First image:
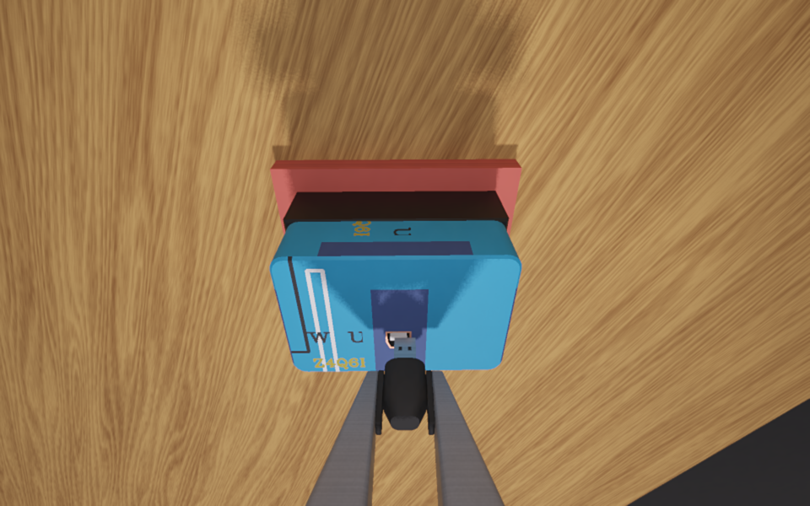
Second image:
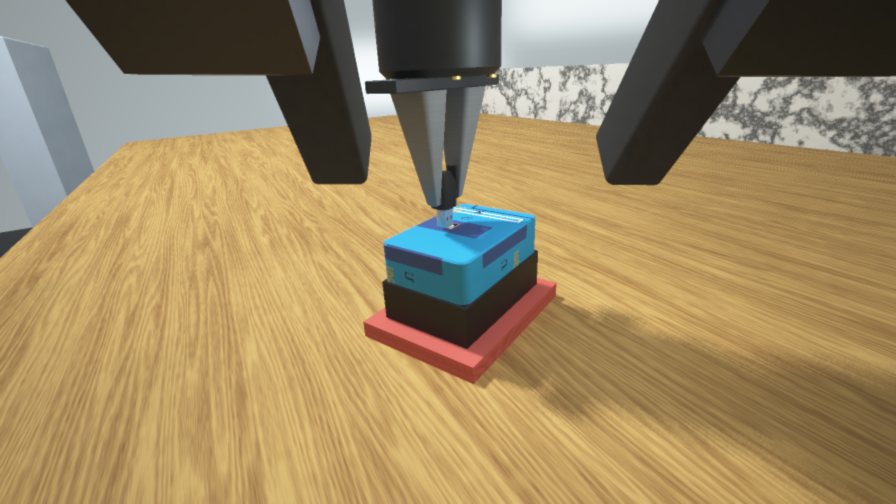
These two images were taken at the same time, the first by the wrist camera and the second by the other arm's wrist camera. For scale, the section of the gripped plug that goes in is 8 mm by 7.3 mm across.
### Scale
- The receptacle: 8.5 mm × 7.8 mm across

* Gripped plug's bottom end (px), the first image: [404, 343]
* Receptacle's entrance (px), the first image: [398, 339]
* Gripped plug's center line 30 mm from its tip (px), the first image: [404, 414]
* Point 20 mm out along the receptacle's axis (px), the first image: [398, 384]
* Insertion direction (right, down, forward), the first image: [-0.01, -0.56, 0.83]
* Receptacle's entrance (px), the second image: [449, 225]
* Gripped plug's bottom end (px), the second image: [444, 225]
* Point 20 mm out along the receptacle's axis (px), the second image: [448, 193]
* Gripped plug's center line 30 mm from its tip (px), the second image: [442, 177]
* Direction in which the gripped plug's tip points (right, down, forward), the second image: [0.04, 0.93, 0.38]
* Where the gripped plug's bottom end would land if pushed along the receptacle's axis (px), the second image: [444, 226]
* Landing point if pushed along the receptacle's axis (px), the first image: [404, 343]

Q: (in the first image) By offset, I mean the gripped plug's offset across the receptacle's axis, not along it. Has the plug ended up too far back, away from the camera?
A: Yes

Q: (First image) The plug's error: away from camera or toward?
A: Away from the camera.

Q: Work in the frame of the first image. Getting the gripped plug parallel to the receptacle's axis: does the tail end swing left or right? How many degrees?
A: Right, 1°
